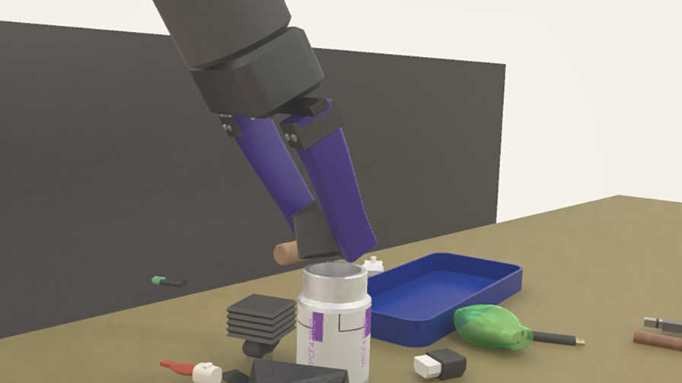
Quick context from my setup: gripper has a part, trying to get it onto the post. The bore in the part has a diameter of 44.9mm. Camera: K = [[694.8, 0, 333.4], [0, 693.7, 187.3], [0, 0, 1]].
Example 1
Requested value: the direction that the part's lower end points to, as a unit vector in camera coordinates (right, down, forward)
[0.13, 0.98, -0.16]
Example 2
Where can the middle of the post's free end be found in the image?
(335, 269)
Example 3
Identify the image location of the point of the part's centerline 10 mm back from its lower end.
(331, 239)
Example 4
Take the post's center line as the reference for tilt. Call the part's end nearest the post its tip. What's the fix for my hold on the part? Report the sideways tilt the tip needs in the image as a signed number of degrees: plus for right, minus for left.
-9°
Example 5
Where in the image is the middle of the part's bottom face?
(333, 254)
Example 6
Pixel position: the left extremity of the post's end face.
(304, 268)
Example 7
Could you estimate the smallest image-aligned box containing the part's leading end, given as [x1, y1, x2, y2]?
[298, 249, 367, 259]
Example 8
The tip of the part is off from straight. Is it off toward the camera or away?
toward
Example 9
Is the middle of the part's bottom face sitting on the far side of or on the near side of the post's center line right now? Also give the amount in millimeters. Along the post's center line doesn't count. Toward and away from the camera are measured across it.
Can't tell exactly from this view: probably between 3 mm to the far side and 15 mm to the far side. A closer look or another angle would help.
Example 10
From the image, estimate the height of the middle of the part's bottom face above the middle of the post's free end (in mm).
9
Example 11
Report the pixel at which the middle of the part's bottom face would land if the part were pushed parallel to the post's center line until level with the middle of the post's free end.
(332, 266)
